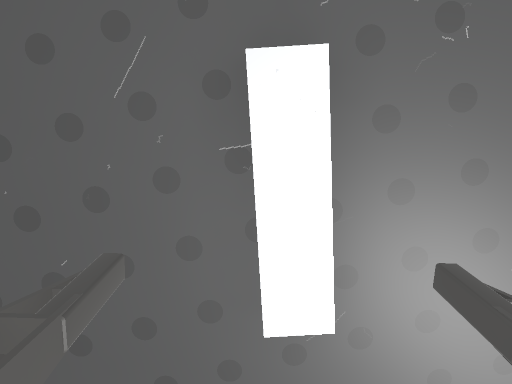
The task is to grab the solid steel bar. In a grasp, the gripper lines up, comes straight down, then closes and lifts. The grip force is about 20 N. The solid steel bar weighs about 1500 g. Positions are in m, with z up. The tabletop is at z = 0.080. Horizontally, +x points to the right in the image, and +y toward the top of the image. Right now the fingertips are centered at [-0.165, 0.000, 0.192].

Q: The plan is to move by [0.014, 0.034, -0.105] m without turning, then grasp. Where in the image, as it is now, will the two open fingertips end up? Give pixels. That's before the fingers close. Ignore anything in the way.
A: [205, 140] and [378, 146]

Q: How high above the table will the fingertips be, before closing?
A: 0.008 m

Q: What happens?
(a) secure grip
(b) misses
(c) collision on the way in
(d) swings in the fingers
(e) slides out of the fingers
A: d
